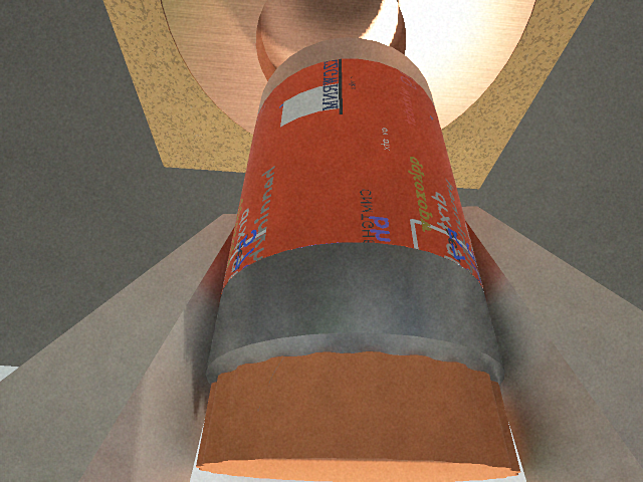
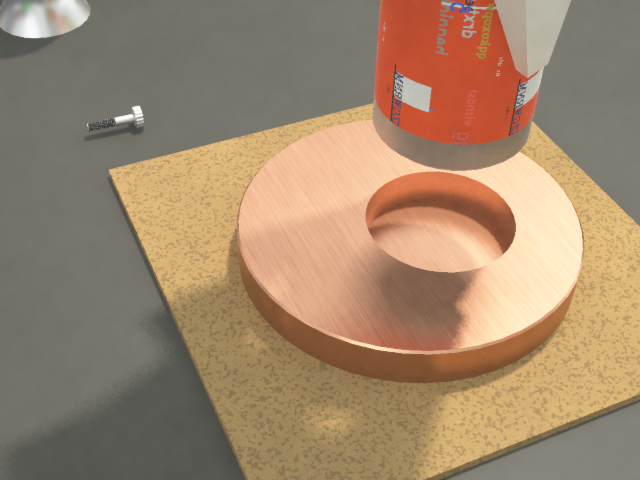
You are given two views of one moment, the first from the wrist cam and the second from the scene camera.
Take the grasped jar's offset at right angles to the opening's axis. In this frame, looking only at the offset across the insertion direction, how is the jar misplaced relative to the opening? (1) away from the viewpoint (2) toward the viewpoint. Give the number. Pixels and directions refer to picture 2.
1
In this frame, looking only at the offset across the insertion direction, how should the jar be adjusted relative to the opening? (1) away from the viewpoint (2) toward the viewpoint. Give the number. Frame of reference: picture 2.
2
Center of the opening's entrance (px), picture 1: (330, 52)
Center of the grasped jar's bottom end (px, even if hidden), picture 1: (344, 122)
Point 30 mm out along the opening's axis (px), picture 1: (330, 99)
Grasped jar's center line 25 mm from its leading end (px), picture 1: (346, 178)
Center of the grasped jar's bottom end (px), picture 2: (450, 125)
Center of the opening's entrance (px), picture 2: (440, 219)
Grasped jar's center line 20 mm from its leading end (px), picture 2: (456, 76)
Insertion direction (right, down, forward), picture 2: [-0.02, 0.73, 0.69]
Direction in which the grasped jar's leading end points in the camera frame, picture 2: [-0.02, 0.73, 0.69]
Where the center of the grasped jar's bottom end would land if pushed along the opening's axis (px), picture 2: (438, 209)
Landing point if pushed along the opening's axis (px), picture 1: (343, 58)
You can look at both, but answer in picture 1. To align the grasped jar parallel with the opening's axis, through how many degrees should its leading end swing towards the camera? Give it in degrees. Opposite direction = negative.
0
